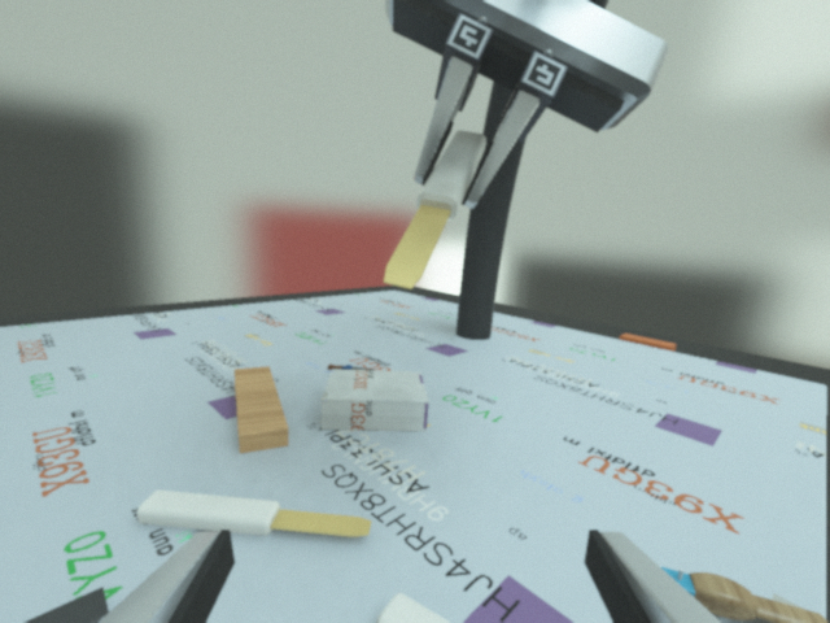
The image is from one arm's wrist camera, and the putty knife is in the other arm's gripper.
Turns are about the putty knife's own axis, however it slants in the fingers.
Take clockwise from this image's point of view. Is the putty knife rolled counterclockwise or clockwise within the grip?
counterclockwise
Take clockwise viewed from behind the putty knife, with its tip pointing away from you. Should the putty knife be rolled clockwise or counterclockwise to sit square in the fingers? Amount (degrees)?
counterclockwise, 17 degrees
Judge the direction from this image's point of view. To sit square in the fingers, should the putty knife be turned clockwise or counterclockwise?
clockwise
